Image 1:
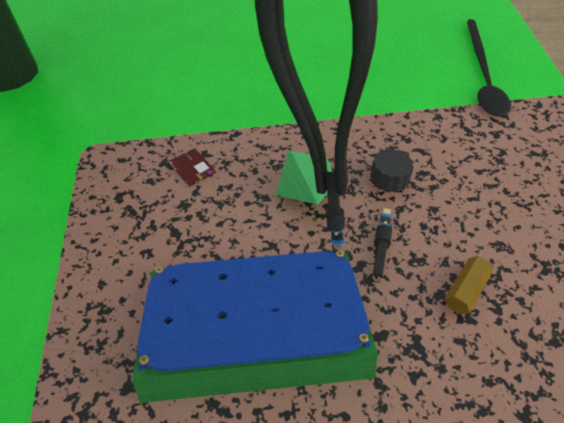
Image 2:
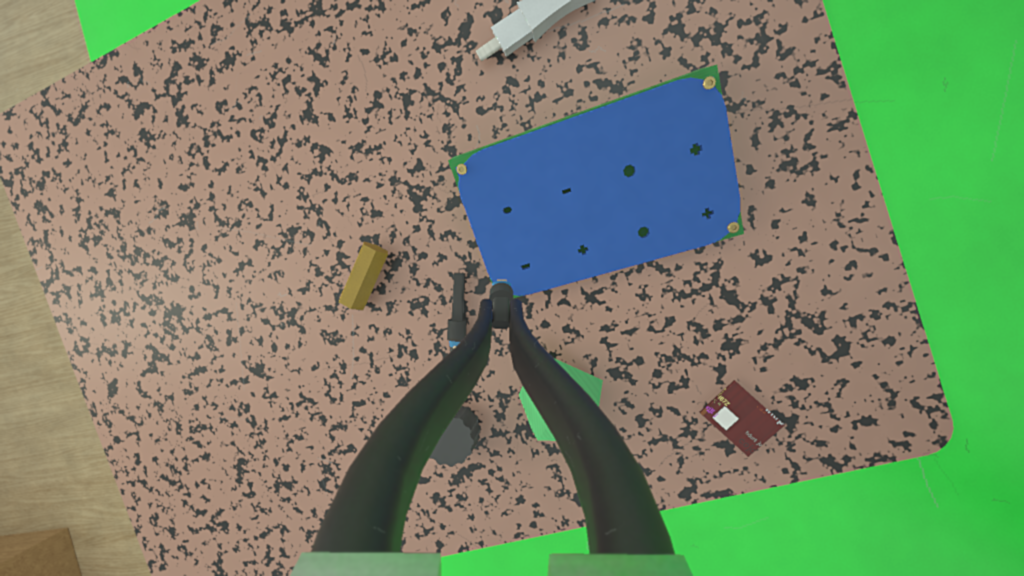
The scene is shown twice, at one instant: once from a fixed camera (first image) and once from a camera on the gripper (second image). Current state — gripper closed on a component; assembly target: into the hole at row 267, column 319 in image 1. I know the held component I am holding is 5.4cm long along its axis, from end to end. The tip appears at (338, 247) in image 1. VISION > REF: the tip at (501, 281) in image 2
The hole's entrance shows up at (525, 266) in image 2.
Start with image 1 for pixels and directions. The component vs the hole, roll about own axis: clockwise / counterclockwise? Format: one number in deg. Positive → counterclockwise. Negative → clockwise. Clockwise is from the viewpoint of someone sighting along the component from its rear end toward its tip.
-20
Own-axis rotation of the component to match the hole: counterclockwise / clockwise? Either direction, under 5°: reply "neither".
counterclockwise
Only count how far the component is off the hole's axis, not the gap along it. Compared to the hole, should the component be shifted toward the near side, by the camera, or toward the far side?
Toward the near side, 2.2 mm.
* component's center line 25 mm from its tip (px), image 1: (335, 215)
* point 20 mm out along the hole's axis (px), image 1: (320, 244)
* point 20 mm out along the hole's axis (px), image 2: (523, 278)
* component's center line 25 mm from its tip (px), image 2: (501, 298)
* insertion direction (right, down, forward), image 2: [0.09, -0.32, 0.94]
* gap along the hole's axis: 15.7 mm
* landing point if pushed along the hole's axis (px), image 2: (505, 272)
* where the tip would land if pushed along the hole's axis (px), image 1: (337, 266)
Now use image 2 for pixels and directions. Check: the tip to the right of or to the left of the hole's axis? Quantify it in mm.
9.2 mm left
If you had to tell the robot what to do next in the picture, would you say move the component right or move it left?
I'd say move it right.
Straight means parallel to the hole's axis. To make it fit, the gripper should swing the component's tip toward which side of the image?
Right
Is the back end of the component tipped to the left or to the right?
right
